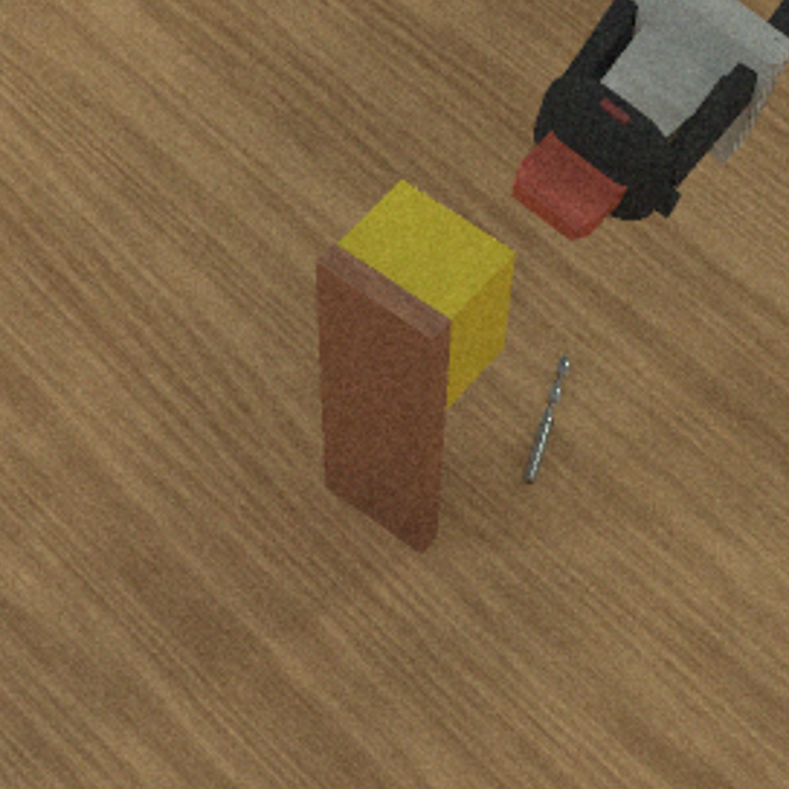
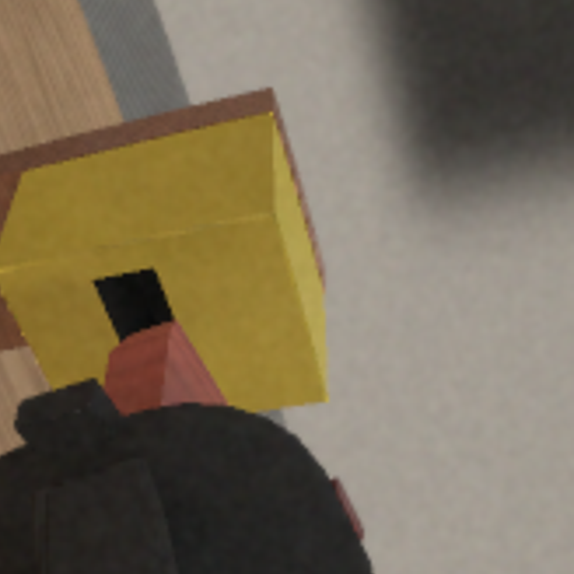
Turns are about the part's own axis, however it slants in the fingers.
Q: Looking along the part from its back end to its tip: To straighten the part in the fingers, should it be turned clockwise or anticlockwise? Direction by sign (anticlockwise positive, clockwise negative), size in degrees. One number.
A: -9.1
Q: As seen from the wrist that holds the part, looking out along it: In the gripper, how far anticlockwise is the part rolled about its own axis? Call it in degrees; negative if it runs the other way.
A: +9.1
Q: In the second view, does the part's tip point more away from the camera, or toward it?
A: Away
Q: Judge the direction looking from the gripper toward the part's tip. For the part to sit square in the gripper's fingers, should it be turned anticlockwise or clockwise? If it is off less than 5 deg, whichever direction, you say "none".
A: Clockwise
